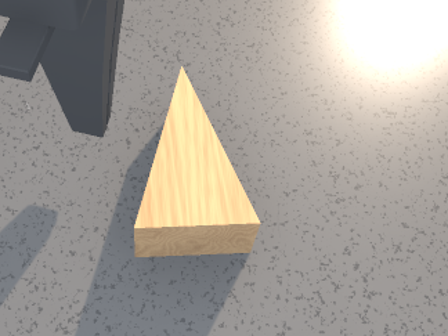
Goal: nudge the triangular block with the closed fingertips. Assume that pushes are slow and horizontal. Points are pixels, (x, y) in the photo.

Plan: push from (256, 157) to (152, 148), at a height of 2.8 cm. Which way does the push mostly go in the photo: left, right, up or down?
left

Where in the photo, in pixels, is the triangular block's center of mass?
(189, 183)

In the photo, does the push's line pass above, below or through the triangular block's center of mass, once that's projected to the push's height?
Above it

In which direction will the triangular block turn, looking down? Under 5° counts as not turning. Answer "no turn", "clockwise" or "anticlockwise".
anticlockwise
